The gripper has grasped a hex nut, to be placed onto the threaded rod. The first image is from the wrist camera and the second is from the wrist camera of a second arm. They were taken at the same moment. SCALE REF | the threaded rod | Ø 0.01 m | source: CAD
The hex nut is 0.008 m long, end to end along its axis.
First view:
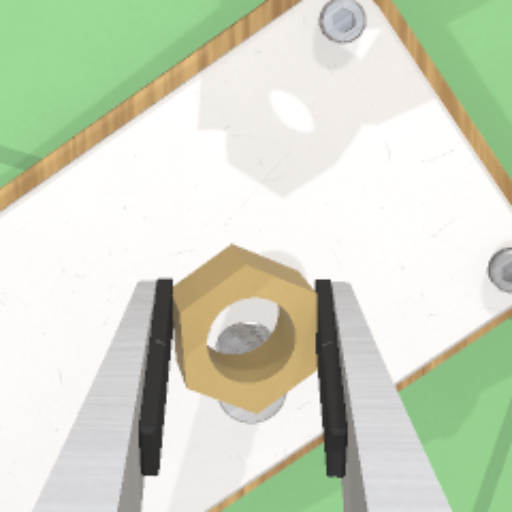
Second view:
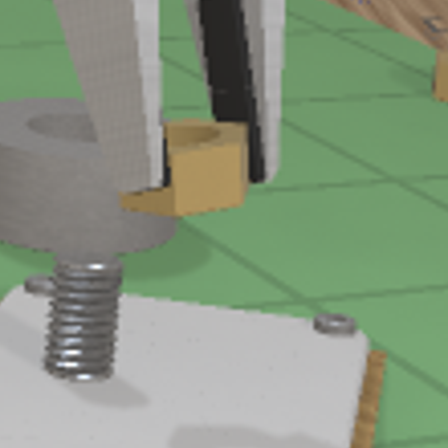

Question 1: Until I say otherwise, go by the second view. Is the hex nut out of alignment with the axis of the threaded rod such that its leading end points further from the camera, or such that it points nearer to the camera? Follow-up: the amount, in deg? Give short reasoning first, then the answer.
If it were straight, the hex nut would be seen about 78° from end-on
It's seen about 74° from end-on
Its tail end leans 78 - 74 = 4° nearer to the camera, so its leading end points further from the camera
So: Further, 4°
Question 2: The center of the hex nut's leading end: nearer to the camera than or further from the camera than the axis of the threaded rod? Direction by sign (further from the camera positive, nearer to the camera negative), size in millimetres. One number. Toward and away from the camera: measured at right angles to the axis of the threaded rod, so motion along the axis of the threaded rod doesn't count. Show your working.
The second view: leading end at (185, 198), threaded rod at (89, 258)
The first view: leading end at (236, 314), threaded rod at (251, 390)
Let g be the gap along the axis, d the offset away from the second view's camera, and s the offset to the right in the second view
s ≈ 12.0 mm
In the second view it looks 9.2 mm out along the axis: 0.97 g + 0.23 d = 9.2
In the first view it looks -0.6 mm across the axis (right is positive): -0.83 d - 0.56 s = -0.6
Solving: g = 11.2 mm, d = -7.4 mm
So: -7.4
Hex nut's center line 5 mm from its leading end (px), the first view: (245, 329)
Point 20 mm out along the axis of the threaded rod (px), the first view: (260, 451)
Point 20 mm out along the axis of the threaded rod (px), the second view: (103, 114)
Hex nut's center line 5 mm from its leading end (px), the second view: (183, 161)
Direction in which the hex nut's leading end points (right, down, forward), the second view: [0.08, 0.95, 0.29]
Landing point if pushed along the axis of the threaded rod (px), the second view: (176, 281)
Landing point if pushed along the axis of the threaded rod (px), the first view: (234, 290)
